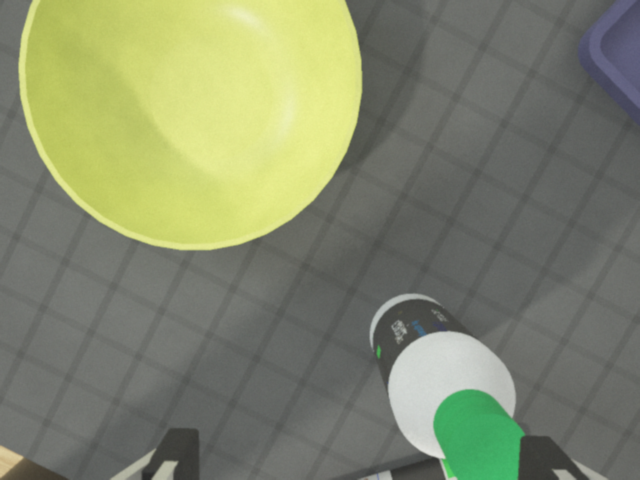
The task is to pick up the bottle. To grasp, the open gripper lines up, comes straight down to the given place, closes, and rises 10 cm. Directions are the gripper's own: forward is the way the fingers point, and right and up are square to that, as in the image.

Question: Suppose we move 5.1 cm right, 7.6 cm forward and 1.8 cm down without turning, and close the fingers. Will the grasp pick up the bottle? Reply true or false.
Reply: true
